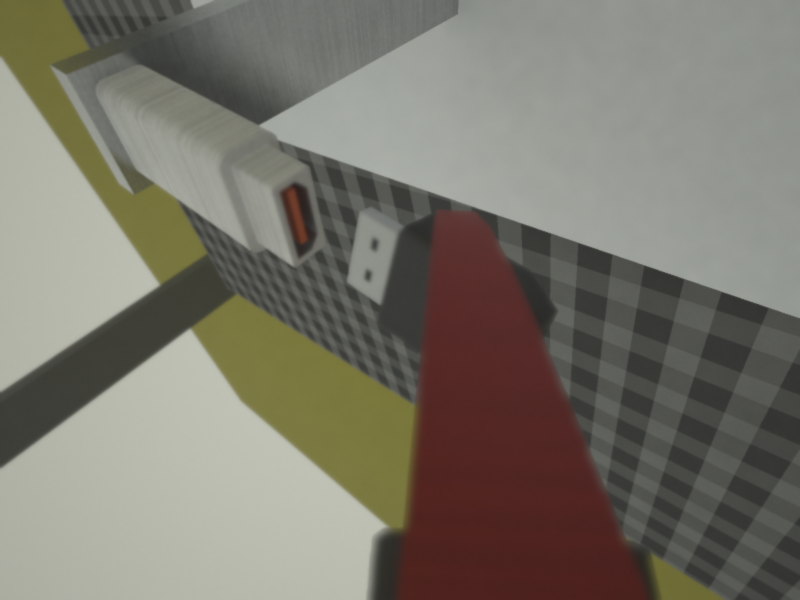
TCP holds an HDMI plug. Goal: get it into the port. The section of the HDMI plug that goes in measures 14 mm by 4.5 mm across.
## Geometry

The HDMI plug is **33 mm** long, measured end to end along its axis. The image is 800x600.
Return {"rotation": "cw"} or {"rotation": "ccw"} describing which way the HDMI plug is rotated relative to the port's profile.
{"rotation": "cw"}
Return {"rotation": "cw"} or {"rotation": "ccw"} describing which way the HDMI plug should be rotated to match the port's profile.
{"rotation": "ccw"}
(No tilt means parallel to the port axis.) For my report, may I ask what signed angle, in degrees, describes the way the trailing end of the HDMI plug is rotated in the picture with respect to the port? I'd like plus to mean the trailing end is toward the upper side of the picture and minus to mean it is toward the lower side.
-2°
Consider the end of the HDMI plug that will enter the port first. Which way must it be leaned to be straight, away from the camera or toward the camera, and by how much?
Away from the camera, 3°
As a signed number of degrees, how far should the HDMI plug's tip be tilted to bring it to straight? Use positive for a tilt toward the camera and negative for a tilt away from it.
-3°
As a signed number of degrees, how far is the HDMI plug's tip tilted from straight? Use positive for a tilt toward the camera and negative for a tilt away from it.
+3°
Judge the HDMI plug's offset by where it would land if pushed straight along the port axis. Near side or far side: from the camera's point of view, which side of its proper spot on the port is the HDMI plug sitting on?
Far side
